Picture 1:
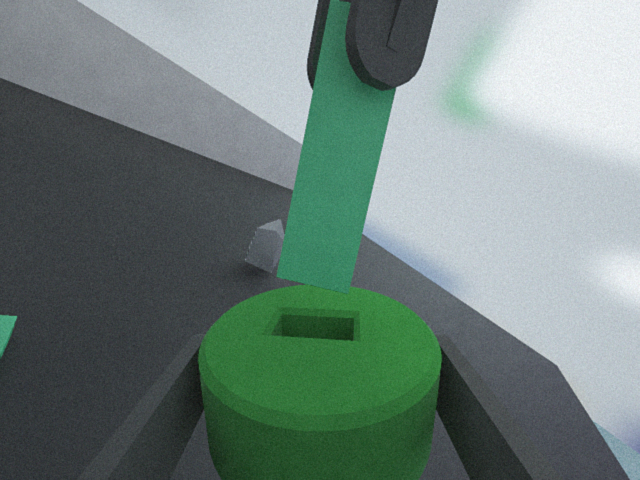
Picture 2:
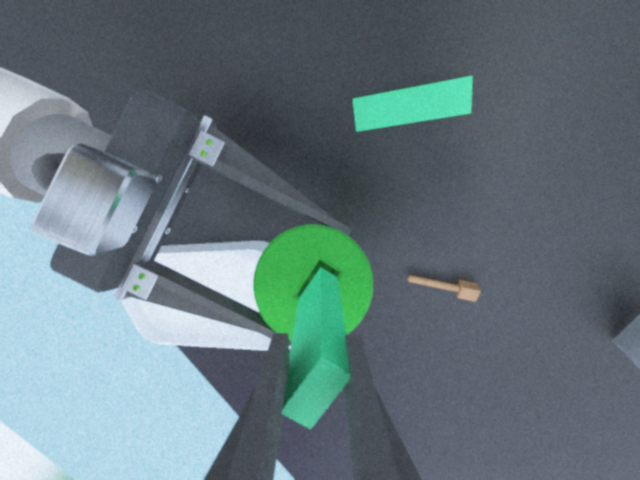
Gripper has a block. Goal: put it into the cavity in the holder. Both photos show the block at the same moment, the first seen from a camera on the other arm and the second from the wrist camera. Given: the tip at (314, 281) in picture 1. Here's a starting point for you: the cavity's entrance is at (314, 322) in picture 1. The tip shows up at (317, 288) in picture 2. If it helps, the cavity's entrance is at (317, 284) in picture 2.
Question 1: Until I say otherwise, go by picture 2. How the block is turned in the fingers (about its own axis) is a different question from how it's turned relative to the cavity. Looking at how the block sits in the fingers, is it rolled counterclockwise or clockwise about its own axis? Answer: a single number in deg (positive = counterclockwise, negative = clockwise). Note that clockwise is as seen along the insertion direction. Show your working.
Across its tip, its midline runs from (309, 283) to (326, 293)
Square in the fingers, that would run from (308, 288) to (327, 288)
So it's rolled about 32° clockwise
Final answer: -32
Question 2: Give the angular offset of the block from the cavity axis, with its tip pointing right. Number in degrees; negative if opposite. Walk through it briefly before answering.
Tip at (317, 288)
50 mm back along its center line: (316, 336)
If it were straight, that would be at (317, 309)
The difference has a component of 0.6 px left
At about 2.46 px/mm, that's 0.6 / 2.46 = 0.2 mm
Its tail end leans asin(0.2 / 50) = 0° that way
Final answer: 0
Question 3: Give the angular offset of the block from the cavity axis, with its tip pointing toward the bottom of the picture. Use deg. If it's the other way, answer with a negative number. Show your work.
Tip at (317, 288)
50 mm back along its center line: (316, 336)
If it were straight, that would be at (317, 309)
The difference has a component of 28.4 px toward the bottom of the picture
At about 2.46 px/mm, that's 28.4 / 2.46 = 11.5 mm
Its tail end leans asin(11.5 / 50) = 13° that way, so its tip points toward the top of the picture
Final answer: -13
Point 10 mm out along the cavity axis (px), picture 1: (314, 295)
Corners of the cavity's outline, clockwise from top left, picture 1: (281, 309), (354, 313), (354, 337), (269, 331)
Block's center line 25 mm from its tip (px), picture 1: (329, 207)
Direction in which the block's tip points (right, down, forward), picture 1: [-0.21, 0.97, 0.14]
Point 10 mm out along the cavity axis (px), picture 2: (317, 286)
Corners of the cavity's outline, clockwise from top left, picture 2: (319, 259), (340, 272), (316, 309), (295, 295)
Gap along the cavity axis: 15.2 mm
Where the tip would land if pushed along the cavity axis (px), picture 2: (317, 284)
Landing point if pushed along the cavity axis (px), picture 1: (314, 322)
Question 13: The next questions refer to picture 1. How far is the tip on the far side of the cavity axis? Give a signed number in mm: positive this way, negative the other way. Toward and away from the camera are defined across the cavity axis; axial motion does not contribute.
0.0
